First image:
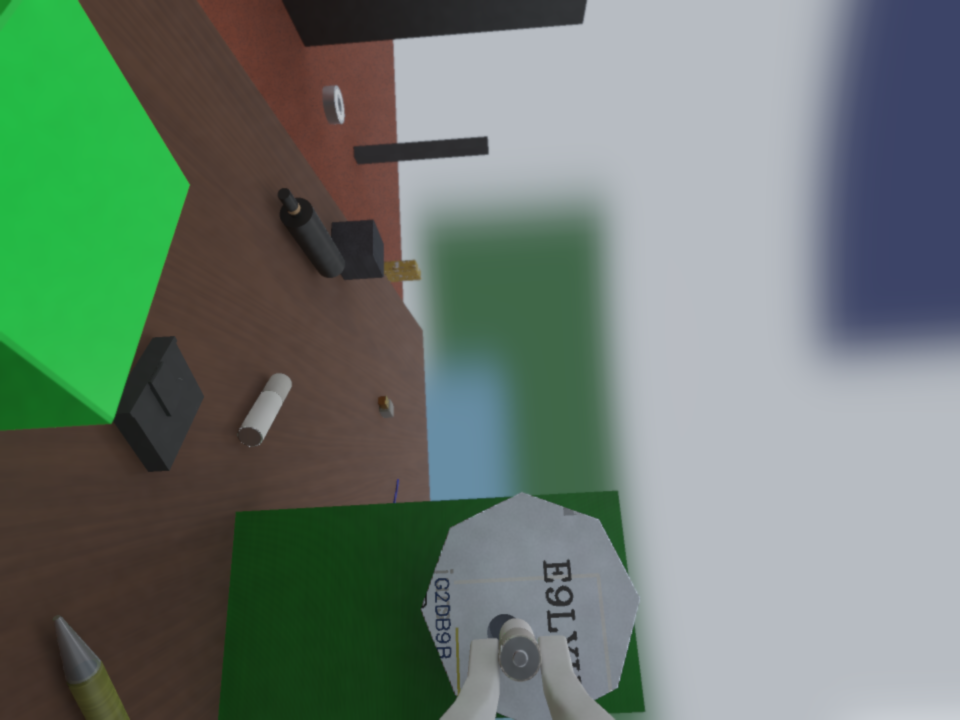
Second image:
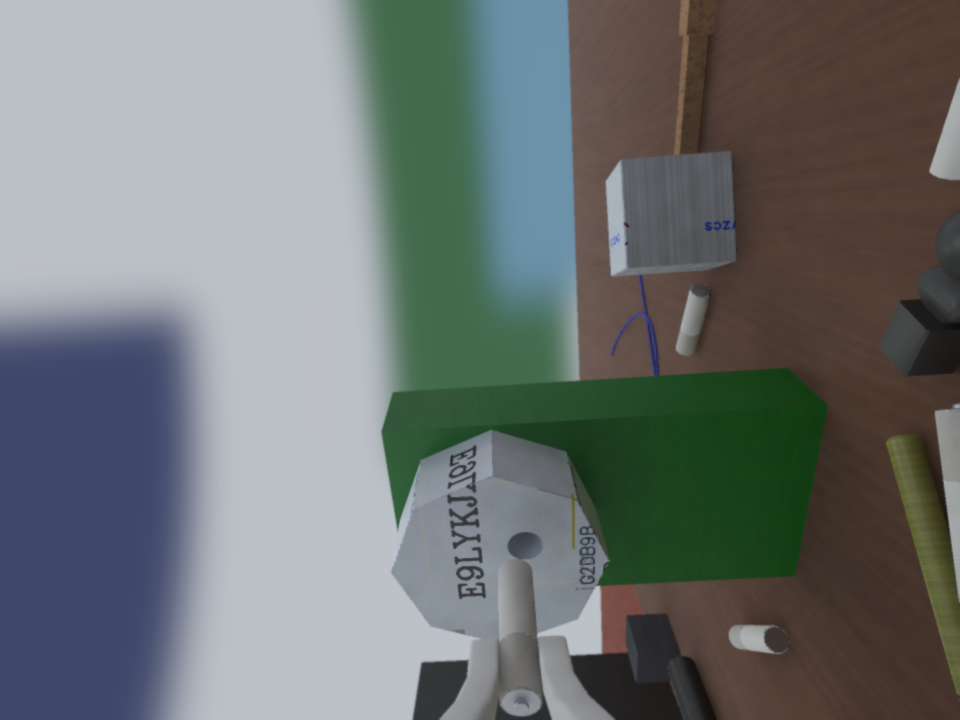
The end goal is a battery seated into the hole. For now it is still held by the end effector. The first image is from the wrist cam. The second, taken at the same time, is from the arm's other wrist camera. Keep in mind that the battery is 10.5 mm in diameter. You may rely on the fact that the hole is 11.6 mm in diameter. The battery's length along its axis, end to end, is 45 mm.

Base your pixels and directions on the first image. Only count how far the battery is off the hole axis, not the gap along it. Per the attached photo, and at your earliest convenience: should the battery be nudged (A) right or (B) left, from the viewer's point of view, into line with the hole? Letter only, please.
B
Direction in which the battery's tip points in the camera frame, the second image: [0.02, -0.40, 0.91]
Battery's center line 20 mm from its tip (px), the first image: [517, 644]
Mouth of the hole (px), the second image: [525, 546]
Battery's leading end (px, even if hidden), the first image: [516, 636]
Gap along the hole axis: 11 mm
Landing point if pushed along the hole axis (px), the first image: [516, 633]
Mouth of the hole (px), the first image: [504, 632]
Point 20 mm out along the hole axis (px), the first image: [503, 639]
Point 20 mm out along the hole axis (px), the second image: [529, 593]
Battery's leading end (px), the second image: [515, 571]
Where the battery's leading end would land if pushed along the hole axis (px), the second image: [513, 546]
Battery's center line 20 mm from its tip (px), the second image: [517, 623]

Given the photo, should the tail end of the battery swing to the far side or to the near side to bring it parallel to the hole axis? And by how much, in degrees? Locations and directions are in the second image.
1 degree to the far side

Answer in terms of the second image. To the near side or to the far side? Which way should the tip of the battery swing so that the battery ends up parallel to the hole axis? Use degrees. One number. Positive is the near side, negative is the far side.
1
